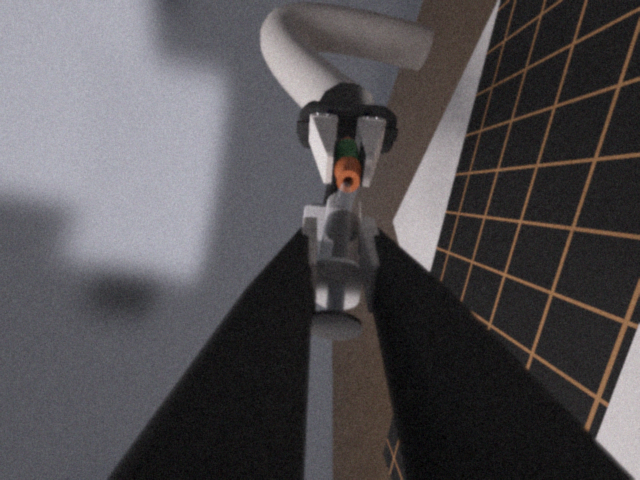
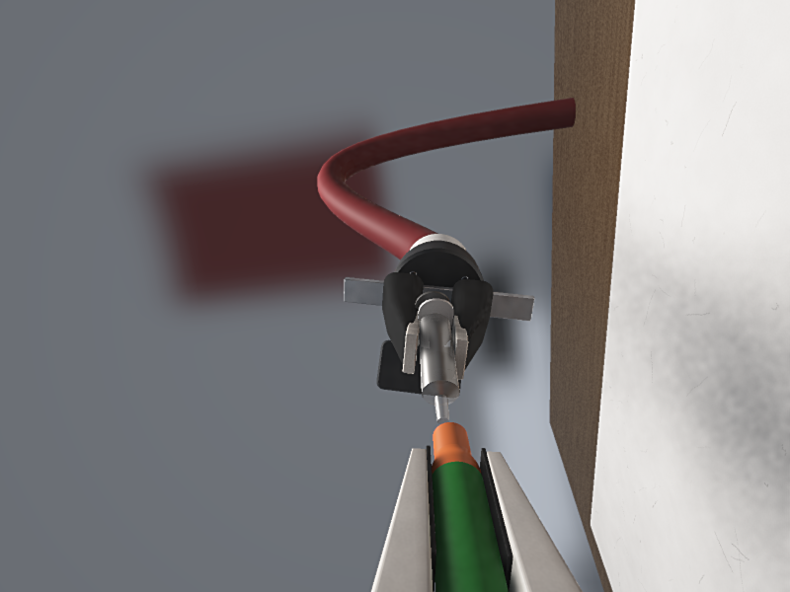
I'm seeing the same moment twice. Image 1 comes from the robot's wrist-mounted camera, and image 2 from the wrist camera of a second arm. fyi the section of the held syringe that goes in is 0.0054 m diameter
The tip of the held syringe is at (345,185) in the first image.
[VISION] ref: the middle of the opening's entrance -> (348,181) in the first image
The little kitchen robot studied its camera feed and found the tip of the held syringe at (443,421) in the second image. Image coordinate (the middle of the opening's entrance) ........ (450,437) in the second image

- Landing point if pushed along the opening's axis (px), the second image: (445,441)
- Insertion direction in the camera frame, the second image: [-0.05, 0.29, -0.96]
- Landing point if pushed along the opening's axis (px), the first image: (345,178)

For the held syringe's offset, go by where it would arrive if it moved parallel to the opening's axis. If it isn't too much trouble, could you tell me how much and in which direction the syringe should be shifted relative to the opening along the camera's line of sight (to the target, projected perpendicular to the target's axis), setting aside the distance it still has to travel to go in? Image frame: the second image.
1.6 mm toward the camera
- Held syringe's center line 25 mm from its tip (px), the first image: (342,222)

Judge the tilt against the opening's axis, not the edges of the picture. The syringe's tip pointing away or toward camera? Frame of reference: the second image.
away

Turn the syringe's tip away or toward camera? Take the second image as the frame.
toward
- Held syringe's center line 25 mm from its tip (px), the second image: (438,372)
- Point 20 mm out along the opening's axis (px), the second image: (445,405)
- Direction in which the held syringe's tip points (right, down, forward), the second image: [-0.02, 0.58, -0.81]

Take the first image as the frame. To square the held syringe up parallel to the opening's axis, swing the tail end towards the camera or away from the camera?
Towards

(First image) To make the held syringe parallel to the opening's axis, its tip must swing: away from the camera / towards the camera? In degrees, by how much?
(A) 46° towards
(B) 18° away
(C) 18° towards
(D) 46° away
B

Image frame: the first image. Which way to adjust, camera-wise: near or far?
Far.

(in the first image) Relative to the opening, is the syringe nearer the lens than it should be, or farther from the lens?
Nearer
